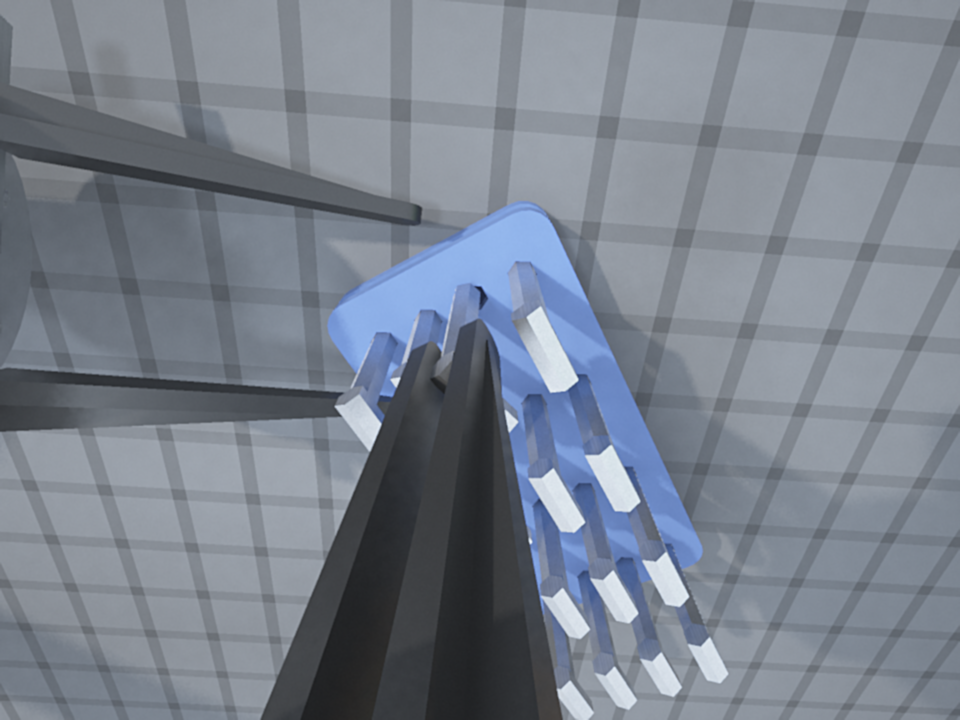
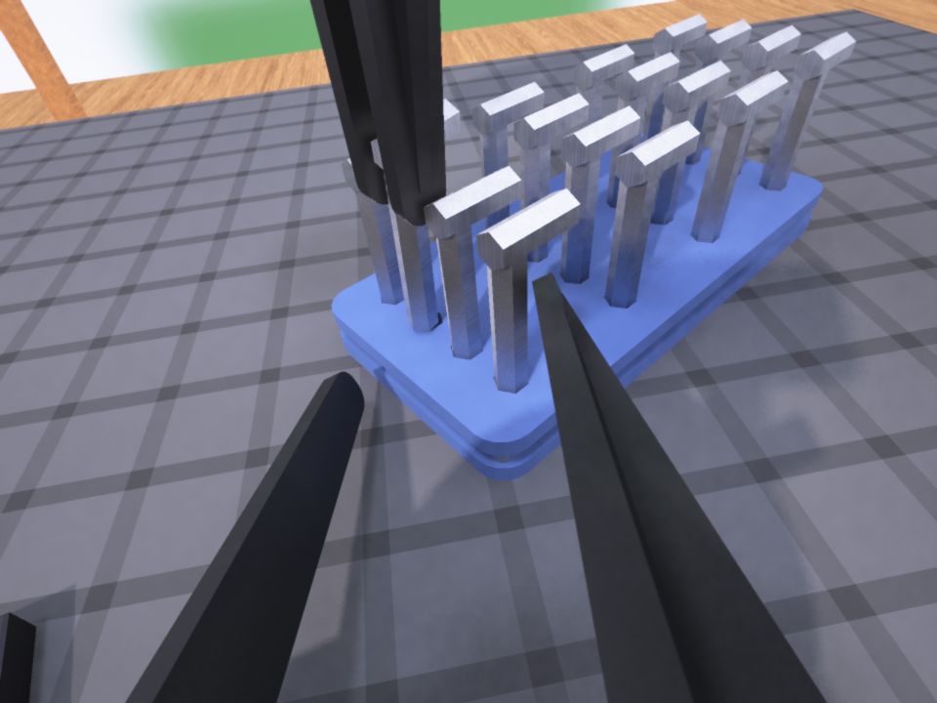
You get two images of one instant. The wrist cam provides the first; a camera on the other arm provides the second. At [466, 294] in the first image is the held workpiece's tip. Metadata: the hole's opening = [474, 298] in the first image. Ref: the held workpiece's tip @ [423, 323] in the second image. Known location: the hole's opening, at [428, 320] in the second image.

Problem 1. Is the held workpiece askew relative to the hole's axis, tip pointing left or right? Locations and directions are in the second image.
left

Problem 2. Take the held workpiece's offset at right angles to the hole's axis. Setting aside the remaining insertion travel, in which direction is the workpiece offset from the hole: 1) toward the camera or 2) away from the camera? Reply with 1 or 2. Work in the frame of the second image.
1

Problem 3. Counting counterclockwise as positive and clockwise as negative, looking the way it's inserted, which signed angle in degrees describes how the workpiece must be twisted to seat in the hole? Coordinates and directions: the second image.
-15°

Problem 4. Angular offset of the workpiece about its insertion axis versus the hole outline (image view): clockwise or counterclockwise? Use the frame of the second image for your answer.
counterclockwise

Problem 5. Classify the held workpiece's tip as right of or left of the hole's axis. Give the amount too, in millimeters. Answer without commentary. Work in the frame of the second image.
left, 1 mm

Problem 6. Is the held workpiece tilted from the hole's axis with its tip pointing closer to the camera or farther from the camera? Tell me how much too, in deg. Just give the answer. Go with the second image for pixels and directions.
farther, 1 degree
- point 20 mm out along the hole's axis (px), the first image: [473, 322]
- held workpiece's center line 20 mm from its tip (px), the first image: [462, 320]
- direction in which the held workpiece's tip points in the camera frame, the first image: [0.03, -0.48, 0.88]
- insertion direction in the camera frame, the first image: [0.01, -0.45, 0.89]
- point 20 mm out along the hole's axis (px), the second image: [417, 263]
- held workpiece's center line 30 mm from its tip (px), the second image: [410, 233]
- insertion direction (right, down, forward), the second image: [0.08, 0.71, 0.70]
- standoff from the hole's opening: 1 mm
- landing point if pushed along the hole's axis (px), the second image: [423, 326]
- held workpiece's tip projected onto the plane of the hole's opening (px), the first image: [466, 293]
